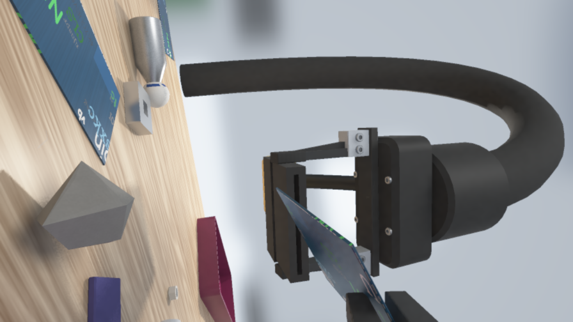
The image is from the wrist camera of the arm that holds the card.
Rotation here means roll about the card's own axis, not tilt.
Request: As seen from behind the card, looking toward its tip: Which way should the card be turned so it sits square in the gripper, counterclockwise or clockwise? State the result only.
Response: clockwise
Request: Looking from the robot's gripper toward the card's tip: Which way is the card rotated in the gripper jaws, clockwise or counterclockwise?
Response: counterclockwise
